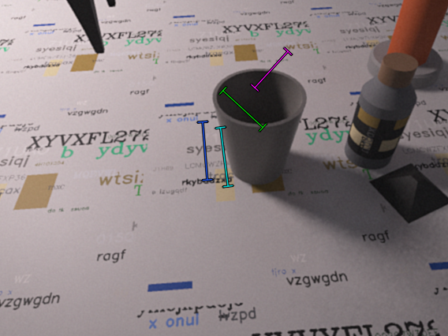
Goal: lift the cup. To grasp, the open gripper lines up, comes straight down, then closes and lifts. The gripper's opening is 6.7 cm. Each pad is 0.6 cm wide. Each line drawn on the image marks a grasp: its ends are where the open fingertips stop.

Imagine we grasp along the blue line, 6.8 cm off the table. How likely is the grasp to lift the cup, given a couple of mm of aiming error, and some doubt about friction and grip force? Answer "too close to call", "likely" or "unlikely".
unlikely
